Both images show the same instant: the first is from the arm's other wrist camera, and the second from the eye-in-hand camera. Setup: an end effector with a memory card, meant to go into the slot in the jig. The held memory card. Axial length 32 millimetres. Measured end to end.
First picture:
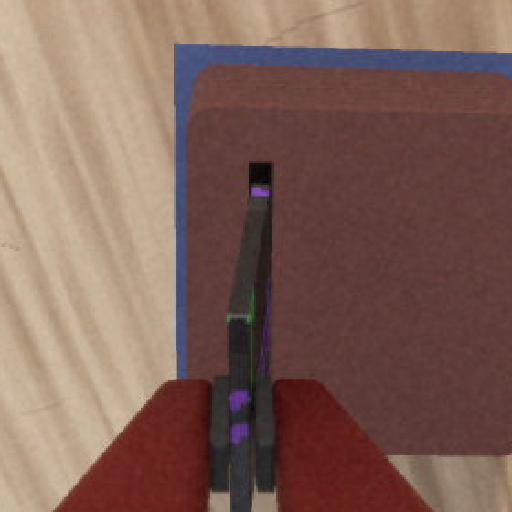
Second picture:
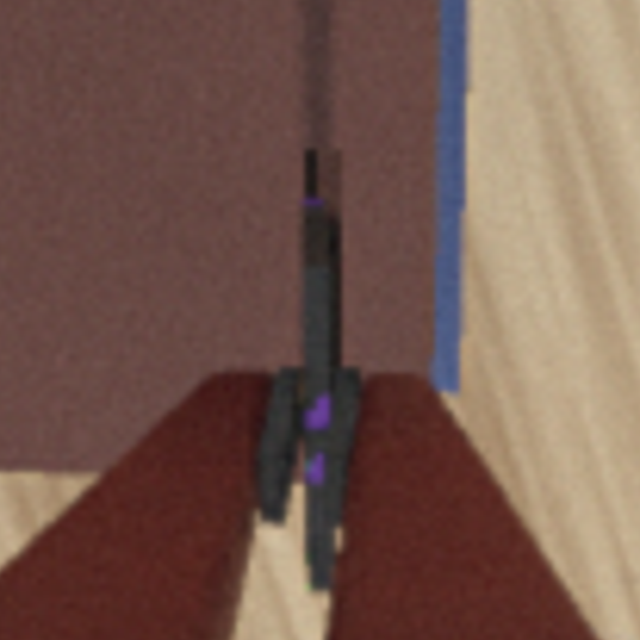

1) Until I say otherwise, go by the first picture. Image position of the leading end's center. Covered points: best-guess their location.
(261, 277)
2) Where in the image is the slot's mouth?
(259, 258)
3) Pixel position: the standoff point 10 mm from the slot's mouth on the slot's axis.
(260, 283)
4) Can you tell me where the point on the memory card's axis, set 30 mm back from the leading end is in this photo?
(241, 410)
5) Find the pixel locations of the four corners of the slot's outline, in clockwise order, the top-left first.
(248, 161), (274, 162), (269, 349), (245, 349)
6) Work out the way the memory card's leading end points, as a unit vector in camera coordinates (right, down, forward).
[0.04, -0.55, 0.83]
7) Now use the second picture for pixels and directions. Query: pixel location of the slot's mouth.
(323, 285)
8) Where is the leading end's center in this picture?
(313, 340)
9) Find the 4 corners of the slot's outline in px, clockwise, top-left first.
(305, 148), (342, 149), (340, 417), (305, 416)
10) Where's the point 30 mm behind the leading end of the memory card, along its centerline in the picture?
(318, 425)
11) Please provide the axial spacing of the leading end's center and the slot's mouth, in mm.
10.9 mm
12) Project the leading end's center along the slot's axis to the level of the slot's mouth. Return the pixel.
(322, 297)
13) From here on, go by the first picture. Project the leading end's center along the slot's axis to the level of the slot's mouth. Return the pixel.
(259, 250)
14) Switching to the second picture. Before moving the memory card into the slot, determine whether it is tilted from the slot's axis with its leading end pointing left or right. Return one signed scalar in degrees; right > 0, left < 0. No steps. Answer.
-3
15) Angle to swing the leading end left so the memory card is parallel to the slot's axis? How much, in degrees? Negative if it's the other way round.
-3
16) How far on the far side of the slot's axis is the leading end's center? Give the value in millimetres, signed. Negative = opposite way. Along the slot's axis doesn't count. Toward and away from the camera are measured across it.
1.1
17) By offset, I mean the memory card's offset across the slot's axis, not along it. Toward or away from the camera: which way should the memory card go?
Toward the camera
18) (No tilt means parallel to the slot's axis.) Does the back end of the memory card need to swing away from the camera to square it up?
Yes
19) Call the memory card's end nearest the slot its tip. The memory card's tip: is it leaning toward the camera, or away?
away
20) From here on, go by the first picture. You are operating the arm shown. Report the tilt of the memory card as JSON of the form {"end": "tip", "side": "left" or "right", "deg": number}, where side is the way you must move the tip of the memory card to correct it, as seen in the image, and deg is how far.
{"end": "tip", "side": "left", "deg": 5}
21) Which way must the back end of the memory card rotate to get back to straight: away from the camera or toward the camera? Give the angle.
Toward the camera, 8°
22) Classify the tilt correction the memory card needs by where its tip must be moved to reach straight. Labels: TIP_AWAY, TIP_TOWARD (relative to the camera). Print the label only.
TIP_AWAY
